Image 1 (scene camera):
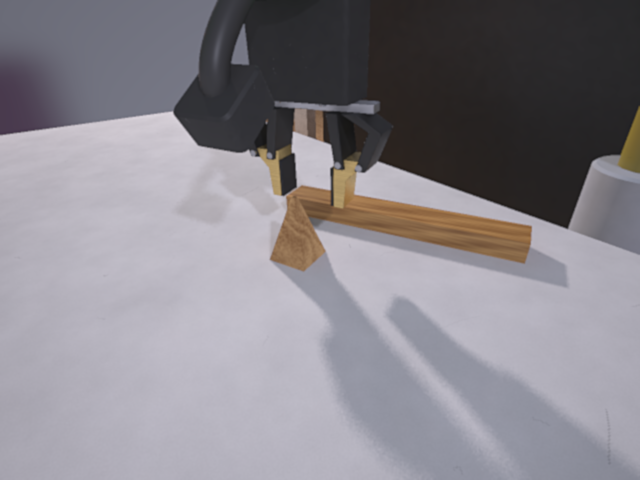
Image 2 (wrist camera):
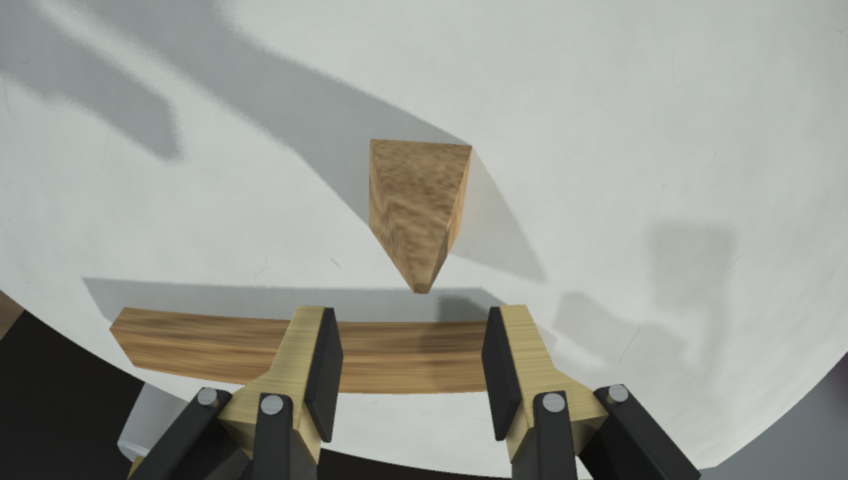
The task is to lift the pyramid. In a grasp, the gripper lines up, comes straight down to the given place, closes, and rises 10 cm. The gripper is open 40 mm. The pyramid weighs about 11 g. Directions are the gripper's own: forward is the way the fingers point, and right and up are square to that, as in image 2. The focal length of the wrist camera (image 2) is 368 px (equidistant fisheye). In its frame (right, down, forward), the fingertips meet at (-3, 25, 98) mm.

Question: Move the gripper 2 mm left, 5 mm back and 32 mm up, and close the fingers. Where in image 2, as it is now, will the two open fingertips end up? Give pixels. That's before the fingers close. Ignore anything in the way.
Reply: (307, 244) and (496, 243)

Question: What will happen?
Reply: It's held firmly, and lifts cleanly.
